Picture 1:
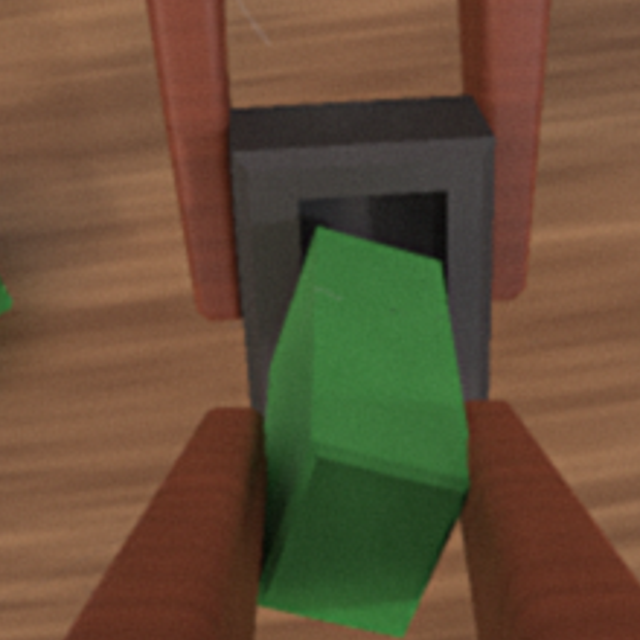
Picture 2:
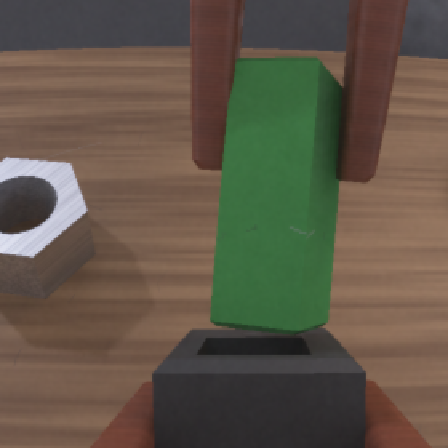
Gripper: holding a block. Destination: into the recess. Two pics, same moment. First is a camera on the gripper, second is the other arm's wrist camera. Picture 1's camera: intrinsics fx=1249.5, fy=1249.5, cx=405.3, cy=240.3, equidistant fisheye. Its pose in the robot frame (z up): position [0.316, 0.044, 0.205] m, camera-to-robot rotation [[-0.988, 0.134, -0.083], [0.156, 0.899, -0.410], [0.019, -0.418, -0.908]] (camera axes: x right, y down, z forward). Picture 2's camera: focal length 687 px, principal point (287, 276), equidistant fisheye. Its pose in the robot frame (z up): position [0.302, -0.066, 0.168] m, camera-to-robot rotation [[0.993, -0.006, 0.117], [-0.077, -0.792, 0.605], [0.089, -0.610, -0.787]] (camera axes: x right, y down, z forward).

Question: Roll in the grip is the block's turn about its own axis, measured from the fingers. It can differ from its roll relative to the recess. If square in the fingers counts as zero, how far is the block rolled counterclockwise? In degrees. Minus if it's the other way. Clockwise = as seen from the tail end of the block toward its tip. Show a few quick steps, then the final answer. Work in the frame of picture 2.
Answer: Across its tip, its midline runs from (236, 322) to (309, 330)
Square in the fingers, that would run from (233, 323) to (310, 329)
So it's rolled about 19° clockwise
Answer: -19
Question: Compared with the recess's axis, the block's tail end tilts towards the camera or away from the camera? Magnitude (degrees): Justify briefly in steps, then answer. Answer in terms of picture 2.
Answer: If it were straight, the block would be seen about 84° from end-on
It's seen about 84° from end-on
Its tail end leans 84 - 84 = 0°
Answer: 0°
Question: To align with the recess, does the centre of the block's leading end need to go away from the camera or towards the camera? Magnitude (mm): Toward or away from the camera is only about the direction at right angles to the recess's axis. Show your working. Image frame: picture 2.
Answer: Picture 2: tip at (272, 326), recess at (254, 345)
Picture 1: tip at (353, 312), recess at (375, 280)
Let g be the gap along the axis, d the offset away from picture 2's camera, and s the offset to the right in picture 2
s ≈ 2.8 mm
In picture 2 it looks 2.9 mm out along the axis: 0.99 g + 0.14 d = 2.9
In picture 1 it looks 2.8 mm out along the axis: 0.47 g + 0.87 d - 0.17 s = 2.8
Solving: g = 2.6 mm, d = 2.4 mm
Answer: 2.4 mm towards
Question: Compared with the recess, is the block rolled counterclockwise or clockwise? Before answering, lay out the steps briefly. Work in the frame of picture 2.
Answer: Across its tip, its midline runs from (236, 322) to (309, 330)
Matched to the recess, that would run from (233, 323) to (310, 329)
So it's rolled about 19° clockwise
Answer: clockwise
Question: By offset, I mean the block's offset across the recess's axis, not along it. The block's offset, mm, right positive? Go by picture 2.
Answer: 2.8 mm
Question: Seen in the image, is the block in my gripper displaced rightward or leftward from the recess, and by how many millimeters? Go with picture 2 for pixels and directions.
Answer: Rightward, 2.8 mm
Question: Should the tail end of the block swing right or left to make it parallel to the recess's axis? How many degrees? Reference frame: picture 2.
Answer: 5° left
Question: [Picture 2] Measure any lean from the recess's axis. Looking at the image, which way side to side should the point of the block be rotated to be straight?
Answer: Right
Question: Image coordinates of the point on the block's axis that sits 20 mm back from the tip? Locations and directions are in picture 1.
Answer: (355, 412)
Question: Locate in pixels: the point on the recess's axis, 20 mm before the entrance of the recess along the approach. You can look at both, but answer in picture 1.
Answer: (398, 374)
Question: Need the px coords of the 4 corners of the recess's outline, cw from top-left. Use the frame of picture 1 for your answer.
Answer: (297, 199), (448, 190), (447, 355), (306, 365)
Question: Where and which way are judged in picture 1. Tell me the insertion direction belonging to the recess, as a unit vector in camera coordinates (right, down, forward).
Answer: [-0.13, -0.43, 0.89]
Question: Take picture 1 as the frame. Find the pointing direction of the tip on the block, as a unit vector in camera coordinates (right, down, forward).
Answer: [-0.05, -0.43, 0.90]
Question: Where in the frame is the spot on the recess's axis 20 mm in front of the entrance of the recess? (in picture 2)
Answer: (253, 215)
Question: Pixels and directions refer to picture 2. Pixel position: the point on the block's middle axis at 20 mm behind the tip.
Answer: (282, 200)
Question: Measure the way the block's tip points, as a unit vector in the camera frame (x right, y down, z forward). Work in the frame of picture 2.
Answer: [-0.08, 1.00, 0.03]
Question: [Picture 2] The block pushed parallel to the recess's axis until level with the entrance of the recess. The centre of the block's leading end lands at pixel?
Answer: (272, 343)
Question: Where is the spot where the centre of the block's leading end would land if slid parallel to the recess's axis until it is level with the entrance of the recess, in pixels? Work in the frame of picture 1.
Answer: (350, 300)
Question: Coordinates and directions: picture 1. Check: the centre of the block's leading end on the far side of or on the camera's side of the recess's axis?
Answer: far side
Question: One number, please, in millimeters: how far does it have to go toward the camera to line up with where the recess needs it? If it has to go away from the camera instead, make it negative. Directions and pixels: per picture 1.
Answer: +1.8 mm
